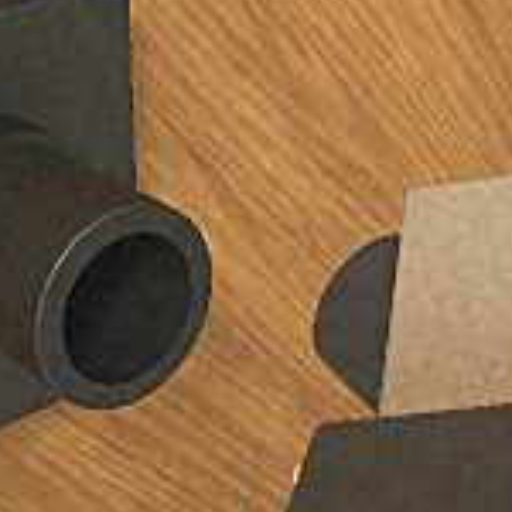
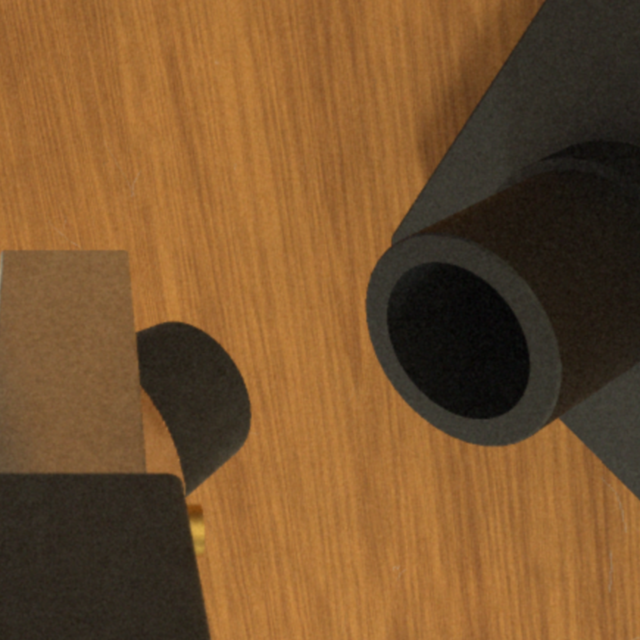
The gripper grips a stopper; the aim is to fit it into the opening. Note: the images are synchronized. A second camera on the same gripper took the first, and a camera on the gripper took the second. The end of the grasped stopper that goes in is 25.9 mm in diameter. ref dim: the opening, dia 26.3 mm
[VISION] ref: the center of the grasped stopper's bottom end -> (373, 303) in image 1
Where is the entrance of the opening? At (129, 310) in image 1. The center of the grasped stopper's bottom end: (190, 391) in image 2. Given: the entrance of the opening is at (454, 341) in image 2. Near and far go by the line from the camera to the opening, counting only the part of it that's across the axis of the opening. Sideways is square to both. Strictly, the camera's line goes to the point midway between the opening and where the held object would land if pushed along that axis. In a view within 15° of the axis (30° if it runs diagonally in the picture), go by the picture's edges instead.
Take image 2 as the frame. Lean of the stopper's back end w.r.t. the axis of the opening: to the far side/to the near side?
Near side
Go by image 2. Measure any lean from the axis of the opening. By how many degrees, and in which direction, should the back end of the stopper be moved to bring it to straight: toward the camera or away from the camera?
8°, away from the camera
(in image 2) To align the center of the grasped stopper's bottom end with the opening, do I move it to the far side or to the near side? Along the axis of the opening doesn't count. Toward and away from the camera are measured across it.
Near side
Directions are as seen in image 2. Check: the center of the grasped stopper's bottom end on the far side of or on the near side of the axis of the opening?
Far side
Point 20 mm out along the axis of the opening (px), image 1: (208, 358)
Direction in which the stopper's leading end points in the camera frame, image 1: [-0.72, -0.40, 0.57]
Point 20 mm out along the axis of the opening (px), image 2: (371, 389)
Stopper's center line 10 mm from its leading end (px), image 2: (147, 417)
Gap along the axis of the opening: 38.2 mm
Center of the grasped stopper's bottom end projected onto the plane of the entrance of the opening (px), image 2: (356, 306)
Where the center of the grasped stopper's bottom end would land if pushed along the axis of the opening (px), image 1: (205, 221)
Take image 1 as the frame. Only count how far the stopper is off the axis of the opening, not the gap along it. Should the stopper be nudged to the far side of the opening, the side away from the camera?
No
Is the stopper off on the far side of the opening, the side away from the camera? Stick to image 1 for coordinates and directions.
Yes
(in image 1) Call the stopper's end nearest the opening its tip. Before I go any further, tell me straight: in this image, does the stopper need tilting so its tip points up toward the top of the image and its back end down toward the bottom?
No
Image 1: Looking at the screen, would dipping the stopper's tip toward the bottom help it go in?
Yes
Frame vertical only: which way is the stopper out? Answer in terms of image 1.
Toward the top
